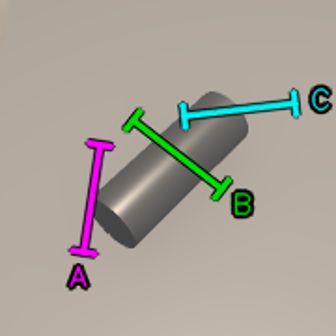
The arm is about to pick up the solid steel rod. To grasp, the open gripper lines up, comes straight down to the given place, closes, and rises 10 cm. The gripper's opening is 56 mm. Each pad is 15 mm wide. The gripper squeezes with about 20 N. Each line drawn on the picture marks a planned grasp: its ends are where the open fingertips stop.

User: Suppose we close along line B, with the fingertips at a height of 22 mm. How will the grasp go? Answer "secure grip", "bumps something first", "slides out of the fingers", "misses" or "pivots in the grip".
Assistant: slides out of the fingers
